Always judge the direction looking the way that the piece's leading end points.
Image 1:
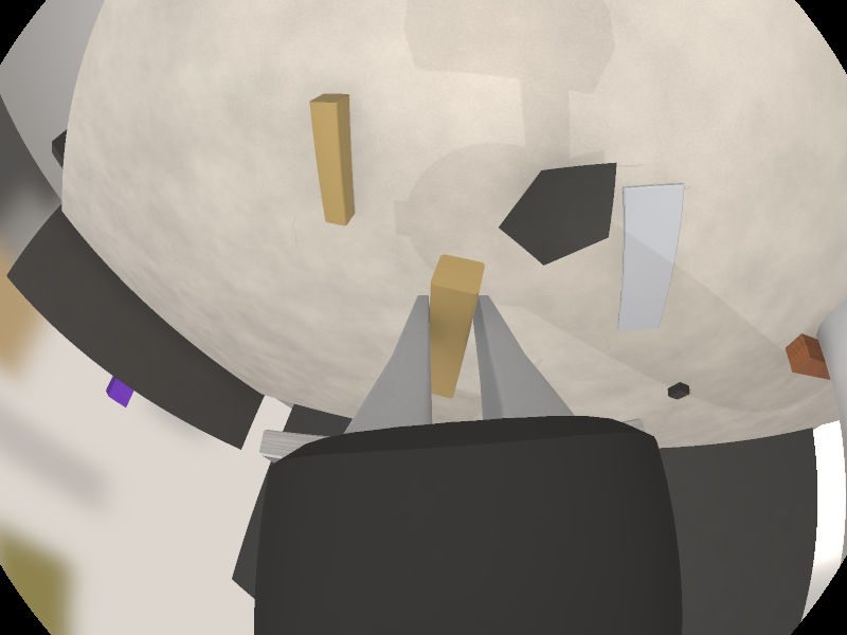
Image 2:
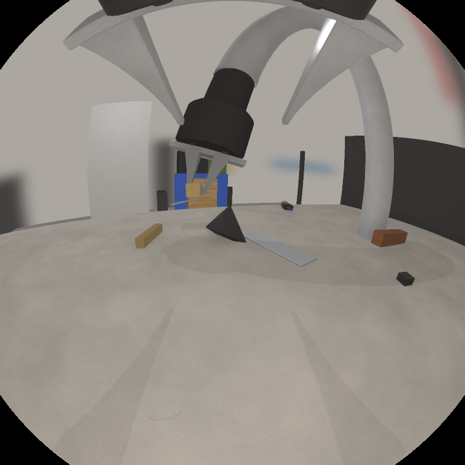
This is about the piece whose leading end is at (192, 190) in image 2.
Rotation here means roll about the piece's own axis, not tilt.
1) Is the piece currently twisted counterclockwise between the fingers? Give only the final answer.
No
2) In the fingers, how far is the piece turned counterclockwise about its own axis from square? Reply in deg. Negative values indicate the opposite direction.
-16
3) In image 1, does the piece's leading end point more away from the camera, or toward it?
Away
